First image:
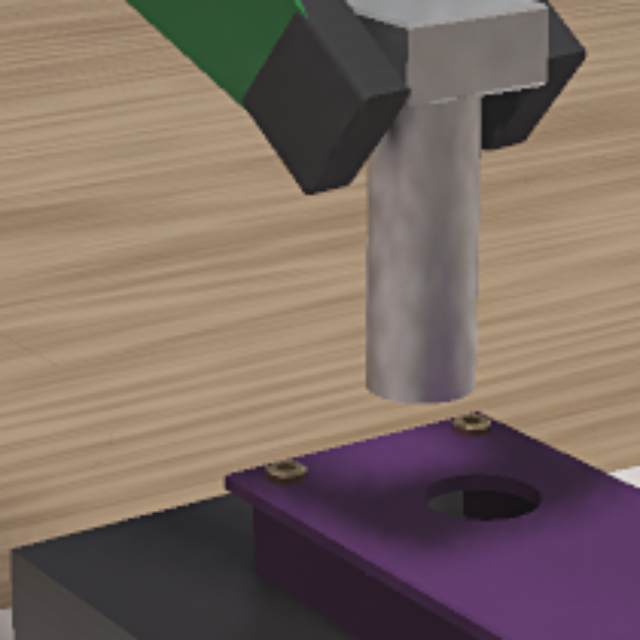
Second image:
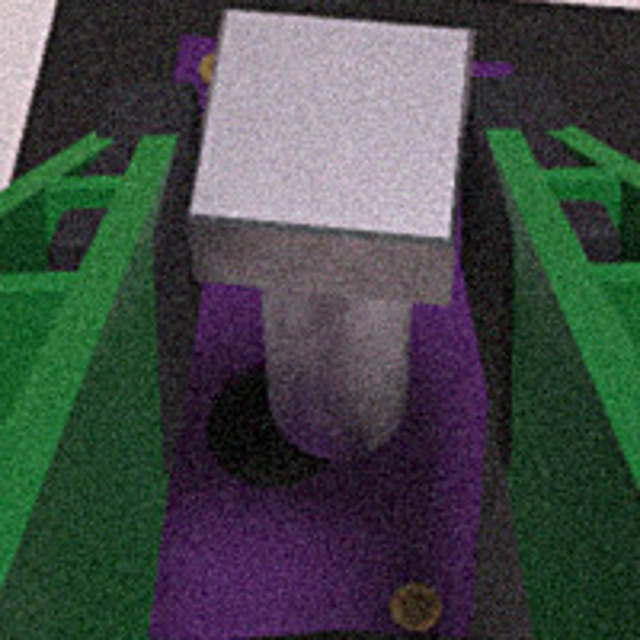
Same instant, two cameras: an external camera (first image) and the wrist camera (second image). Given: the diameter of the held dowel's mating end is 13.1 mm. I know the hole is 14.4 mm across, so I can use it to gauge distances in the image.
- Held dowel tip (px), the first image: (420, 384)
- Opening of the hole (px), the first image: (482, 496)
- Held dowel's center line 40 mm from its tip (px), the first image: (425, 54)
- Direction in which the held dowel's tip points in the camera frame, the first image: [0.00, 0.96, 0.28]
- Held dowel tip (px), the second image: (338, 395)
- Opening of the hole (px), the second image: (274, 423)
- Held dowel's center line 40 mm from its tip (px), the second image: (334, 166)
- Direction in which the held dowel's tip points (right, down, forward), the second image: [0.02, 0.57, 0.82]
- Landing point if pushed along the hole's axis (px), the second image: (339, 460)
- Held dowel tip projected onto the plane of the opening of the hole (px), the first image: (418, 500)
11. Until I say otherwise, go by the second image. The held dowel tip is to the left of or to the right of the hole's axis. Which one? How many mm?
Right, 6 mm
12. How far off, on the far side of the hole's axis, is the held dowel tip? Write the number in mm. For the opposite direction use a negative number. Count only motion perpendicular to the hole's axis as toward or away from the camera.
-4
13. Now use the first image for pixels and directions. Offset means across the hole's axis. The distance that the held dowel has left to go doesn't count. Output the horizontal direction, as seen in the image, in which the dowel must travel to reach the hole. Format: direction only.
right
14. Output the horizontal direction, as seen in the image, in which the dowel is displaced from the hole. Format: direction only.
left
